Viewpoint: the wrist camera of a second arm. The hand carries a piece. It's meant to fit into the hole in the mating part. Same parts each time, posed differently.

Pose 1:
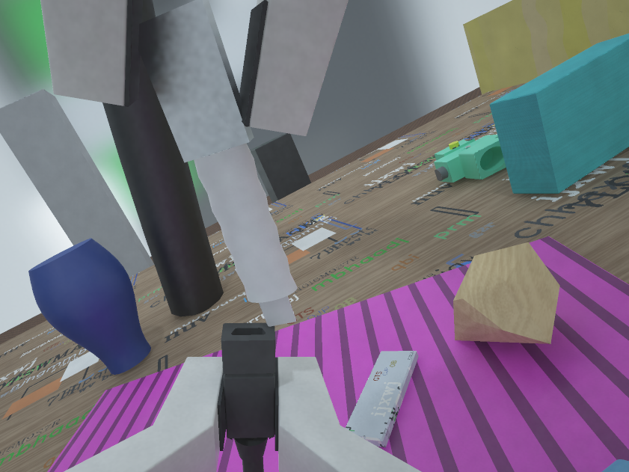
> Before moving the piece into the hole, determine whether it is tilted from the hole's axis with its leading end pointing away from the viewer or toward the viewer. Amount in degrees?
0°

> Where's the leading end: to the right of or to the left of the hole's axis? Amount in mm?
6 mm right

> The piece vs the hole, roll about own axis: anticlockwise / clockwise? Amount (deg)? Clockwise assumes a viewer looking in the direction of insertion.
10° clockwise

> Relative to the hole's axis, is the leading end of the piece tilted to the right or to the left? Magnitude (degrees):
18° right

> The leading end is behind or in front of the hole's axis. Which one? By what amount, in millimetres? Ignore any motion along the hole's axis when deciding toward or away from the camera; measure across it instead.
2 mm behind
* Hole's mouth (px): (248, 331)
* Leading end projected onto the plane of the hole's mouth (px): (282, 326)
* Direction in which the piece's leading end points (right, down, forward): [0.31, 0.86, 0.40]

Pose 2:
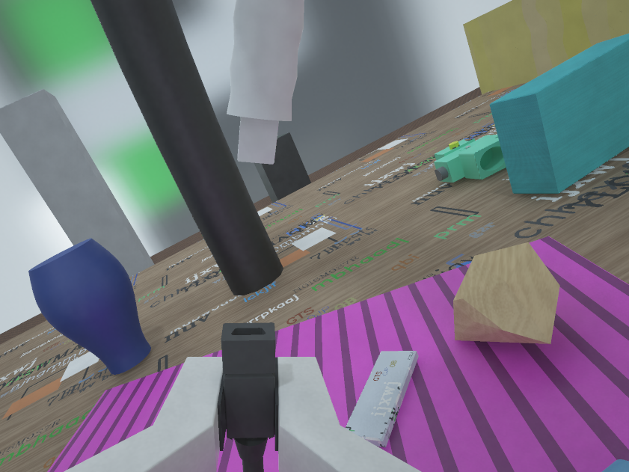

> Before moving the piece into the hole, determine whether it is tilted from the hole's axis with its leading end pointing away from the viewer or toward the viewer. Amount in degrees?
0°

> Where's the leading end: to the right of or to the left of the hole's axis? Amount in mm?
2 mm right

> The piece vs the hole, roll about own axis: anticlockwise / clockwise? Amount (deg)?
8° anticlockwise

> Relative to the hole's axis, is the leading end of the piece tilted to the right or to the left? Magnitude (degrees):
6° left

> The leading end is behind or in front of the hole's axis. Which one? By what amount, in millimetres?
1 mm in front
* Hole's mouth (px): (248, 331)
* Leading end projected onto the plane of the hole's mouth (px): (257, 333)
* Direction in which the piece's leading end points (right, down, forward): [-0.11, 0.91, 0.41]

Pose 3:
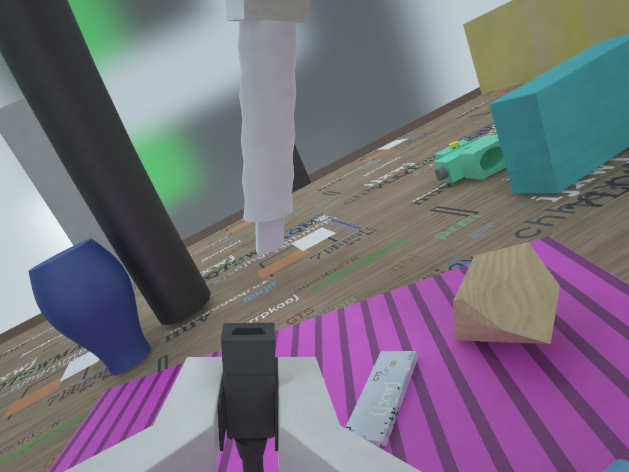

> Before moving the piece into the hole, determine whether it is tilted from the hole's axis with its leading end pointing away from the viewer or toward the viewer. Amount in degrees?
2° away

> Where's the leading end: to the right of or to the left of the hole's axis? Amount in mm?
4 mm right

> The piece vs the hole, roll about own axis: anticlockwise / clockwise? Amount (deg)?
38° anticlockwise

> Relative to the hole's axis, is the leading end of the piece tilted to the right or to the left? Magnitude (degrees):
0°
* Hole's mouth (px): (248, 331)
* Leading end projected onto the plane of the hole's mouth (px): (268, 331)
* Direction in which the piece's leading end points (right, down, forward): [0.00, 0.89, 0.46]

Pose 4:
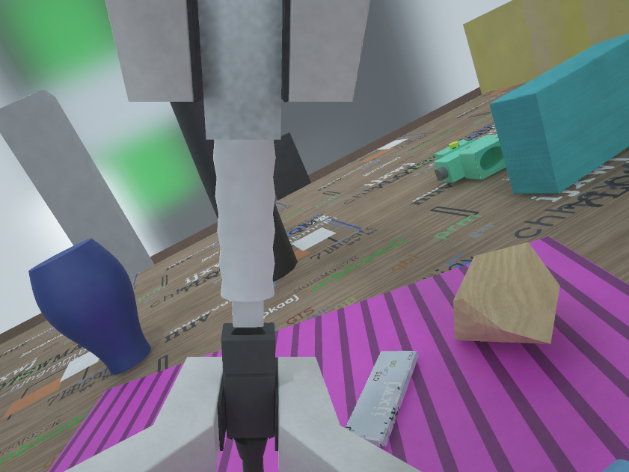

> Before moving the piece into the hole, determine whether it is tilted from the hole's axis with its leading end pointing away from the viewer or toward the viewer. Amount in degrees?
0°

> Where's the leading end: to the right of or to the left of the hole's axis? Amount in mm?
0 mm

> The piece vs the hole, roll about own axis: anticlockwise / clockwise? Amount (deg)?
0°

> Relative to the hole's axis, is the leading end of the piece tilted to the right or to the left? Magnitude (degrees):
0°

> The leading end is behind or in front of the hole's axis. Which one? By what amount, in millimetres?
0 mm
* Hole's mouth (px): (248, 331)
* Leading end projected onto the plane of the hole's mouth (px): (248, 331)
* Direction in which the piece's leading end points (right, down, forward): [0.00, 0.91, 0.42]
